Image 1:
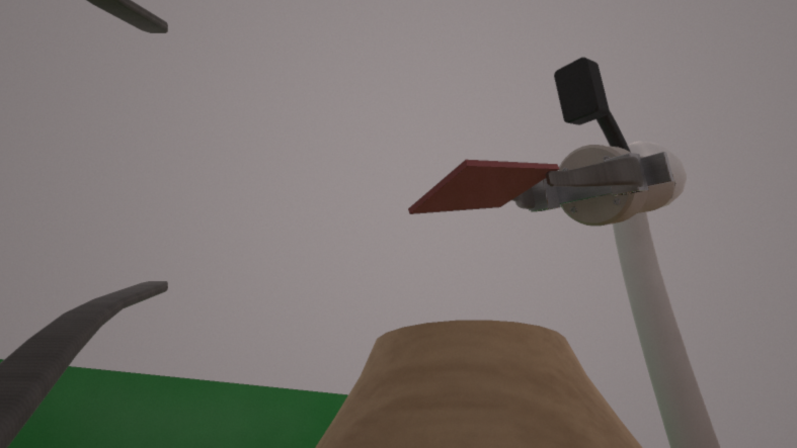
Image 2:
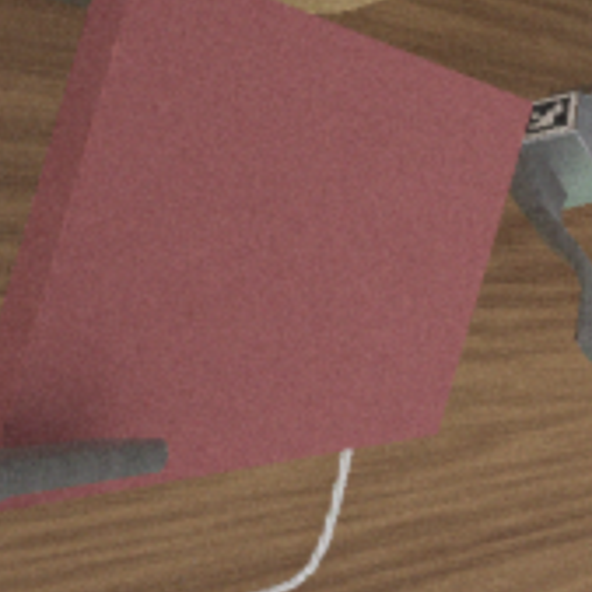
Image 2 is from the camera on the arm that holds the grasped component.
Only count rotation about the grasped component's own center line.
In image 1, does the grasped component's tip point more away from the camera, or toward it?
toward
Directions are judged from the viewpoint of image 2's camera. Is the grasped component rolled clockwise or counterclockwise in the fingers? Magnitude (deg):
16° clockwise
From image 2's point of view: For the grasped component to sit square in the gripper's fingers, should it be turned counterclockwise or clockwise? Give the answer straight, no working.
counterclockwise
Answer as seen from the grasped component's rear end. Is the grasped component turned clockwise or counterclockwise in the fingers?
clockwise
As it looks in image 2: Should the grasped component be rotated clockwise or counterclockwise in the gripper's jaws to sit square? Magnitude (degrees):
16° counterclockwise
